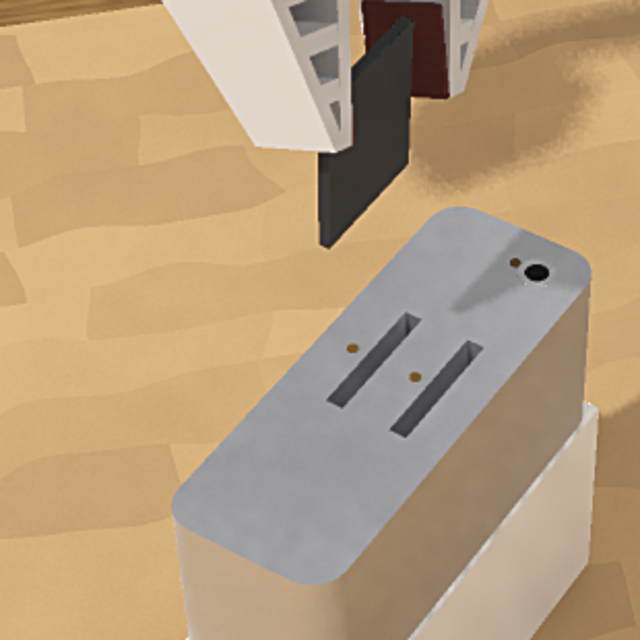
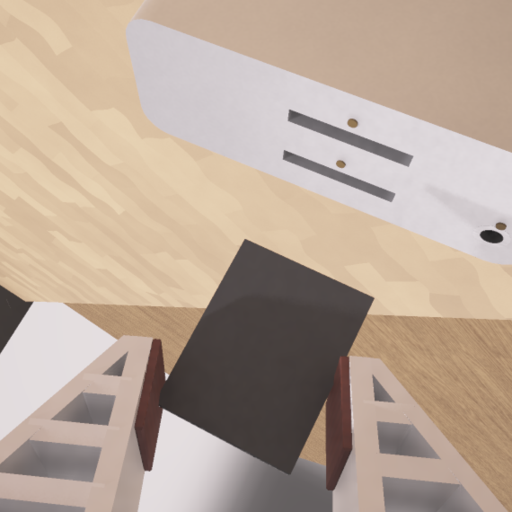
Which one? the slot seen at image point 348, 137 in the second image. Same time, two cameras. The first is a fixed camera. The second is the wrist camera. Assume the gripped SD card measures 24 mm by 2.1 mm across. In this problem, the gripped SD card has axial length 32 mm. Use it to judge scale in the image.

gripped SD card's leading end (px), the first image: (364, 204)
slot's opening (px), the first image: (374, 359)
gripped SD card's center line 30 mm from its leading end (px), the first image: (366, 69)
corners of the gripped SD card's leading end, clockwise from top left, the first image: (398, 159), (408, 164), (329, 250), (318, 245)
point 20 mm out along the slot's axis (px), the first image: (371, 276)
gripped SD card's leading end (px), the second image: (308, 269)
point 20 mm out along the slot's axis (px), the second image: (307, 220)
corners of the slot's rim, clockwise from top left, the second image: (289, 109), (413, 156), (408, 167), (287, 120)
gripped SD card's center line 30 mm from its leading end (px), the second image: (226, 427)
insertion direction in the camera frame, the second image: [0.44, -0.85, 0.30]
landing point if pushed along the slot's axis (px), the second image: (374, 132)
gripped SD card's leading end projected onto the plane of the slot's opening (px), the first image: (369, 335)
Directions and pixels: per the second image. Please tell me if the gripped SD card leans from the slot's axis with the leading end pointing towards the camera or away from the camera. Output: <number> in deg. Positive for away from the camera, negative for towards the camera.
-4
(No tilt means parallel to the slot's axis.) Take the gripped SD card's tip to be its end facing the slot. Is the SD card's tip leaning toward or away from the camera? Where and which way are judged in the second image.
It's leaning toward the camera.
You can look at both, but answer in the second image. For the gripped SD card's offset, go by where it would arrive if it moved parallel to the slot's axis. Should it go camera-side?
No.
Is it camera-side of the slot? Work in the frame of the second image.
Yes.
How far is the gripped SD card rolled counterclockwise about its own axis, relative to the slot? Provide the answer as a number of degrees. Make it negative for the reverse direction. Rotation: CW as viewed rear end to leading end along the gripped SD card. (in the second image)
0
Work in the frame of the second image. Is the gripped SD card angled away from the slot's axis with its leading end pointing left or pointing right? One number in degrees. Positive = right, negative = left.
1
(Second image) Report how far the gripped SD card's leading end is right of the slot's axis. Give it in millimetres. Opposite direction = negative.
4
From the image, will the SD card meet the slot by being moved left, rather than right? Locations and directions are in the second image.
Yes
